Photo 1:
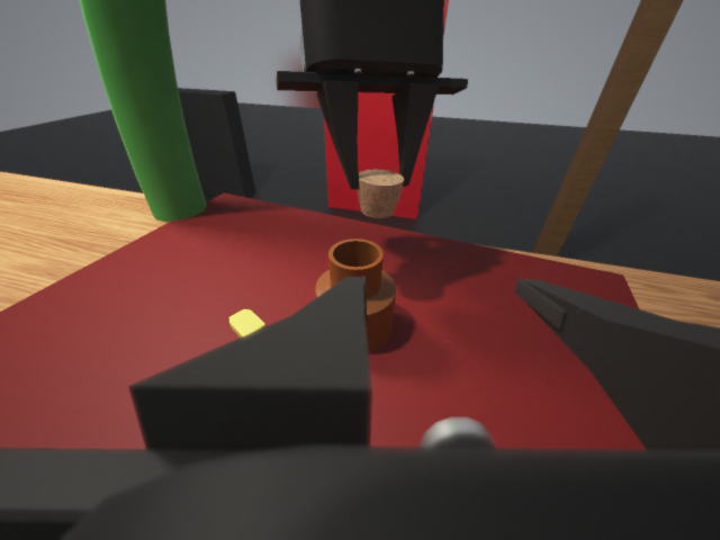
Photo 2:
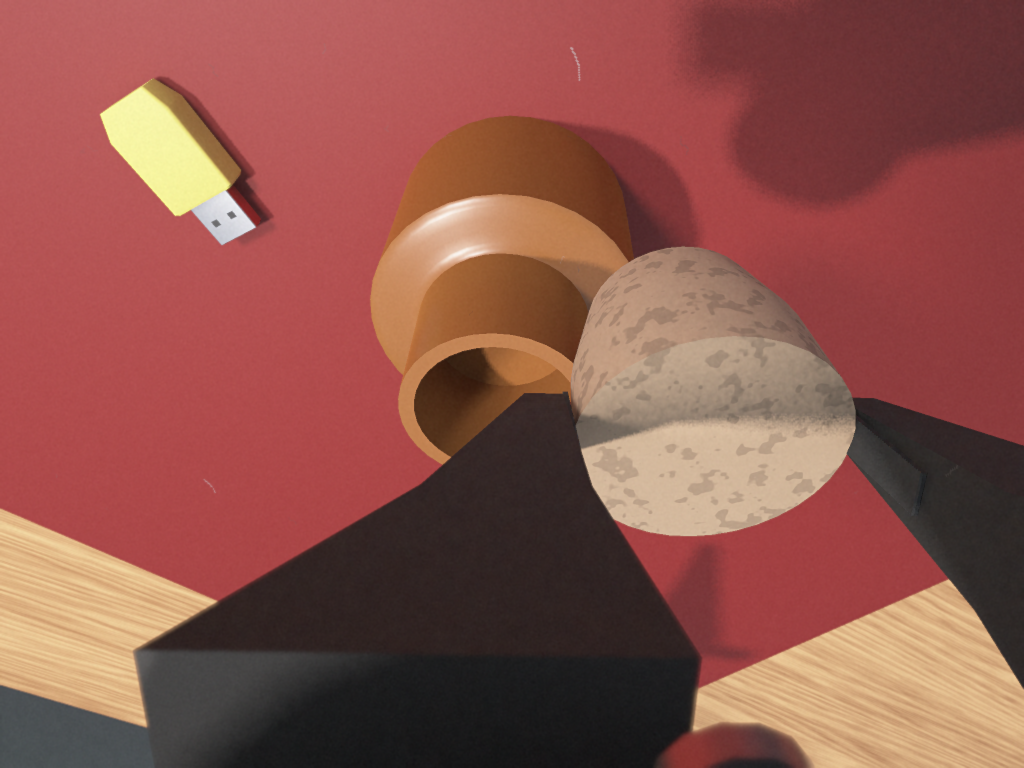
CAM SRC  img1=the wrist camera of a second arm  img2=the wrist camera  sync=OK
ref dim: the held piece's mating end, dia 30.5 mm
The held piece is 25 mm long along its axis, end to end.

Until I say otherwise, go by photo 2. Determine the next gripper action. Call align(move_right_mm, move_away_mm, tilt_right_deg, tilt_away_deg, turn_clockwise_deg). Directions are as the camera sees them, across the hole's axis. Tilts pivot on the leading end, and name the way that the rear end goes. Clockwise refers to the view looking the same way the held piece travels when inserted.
align(-28.7, 28.6, -3, 0, 0)
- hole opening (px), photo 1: (356, 253)
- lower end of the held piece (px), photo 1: (377, 210)
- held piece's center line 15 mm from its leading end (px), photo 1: (379, 191)
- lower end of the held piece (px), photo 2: (671, 321)
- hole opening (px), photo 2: (496, 412)
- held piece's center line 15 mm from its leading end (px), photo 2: (692, 389)
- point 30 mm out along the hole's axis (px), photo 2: (484, 545)
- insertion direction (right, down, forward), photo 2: [0.05, -0.64, 0.76]
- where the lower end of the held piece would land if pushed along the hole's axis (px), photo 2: (661, 274)
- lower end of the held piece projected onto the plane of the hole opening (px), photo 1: (376, 225)
